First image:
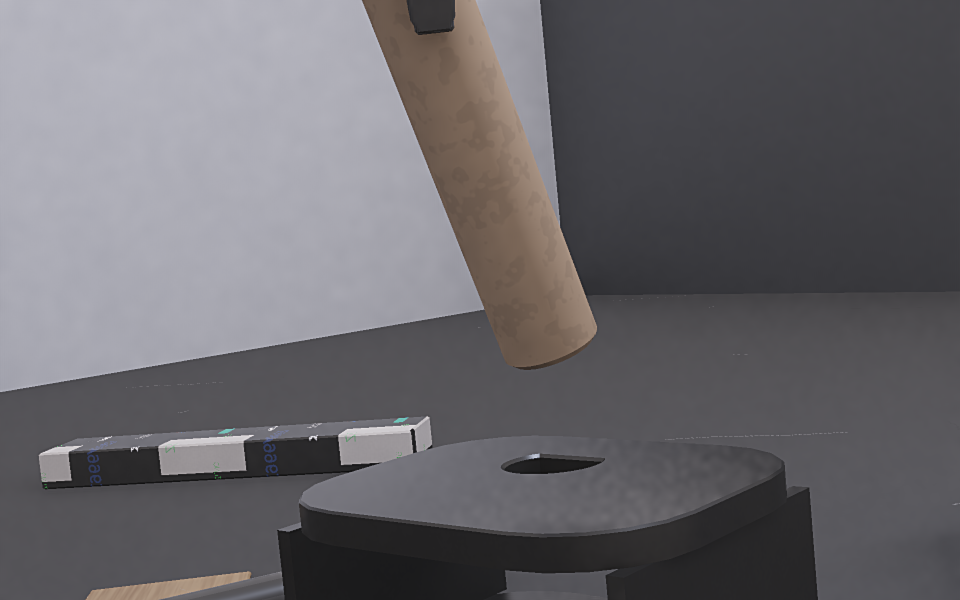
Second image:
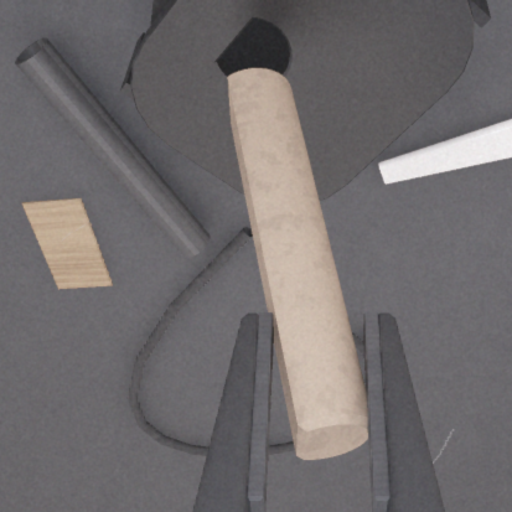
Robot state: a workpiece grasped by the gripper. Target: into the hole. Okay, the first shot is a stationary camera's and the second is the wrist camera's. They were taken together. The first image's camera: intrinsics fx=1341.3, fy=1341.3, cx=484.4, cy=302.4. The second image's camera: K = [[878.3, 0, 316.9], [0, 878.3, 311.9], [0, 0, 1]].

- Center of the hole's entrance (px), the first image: (552, 462)
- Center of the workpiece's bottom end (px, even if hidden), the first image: (553, 349)
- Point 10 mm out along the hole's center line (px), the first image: (547, 405)
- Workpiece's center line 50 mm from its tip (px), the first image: (447, 76)
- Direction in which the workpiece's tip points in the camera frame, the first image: [0.35, 0.89, 0.29]
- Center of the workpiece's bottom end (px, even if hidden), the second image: (251, 94)
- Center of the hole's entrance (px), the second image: (252, 55)
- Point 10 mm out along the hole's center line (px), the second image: (248, 77)
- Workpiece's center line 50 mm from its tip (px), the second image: (294, 296)
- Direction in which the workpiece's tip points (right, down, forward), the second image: [-0.20, -0.85, 0.49]
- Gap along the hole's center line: 19.8 mm
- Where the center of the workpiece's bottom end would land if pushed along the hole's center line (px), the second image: (257, 47)
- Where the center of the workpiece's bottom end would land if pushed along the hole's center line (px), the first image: (563, 462)
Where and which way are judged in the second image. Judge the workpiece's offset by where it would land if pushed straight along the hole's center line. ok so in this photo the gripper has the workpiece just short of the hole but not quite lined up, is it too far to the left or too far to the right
too far to the right
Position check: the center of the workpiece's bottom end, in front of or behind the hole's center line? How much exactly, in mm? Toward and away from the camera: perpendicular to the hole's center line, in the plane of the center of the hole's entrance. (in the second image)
In front, 2.0 mm
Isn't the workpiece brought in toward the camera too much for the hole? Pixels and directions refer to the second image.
Yes
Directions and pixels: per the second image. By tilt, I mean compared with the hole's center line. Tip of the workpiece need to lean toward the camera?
No
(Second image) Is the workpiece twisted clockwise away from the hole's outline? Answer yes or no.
No
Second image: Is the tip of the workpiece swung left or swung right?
It's swung left.
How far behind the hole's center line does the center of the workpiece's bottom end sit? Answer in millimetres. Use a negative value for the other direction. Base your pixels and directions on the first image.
-1.3
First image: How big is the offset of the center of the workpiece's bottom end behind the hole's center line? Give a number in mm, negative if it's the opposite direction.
-1.3
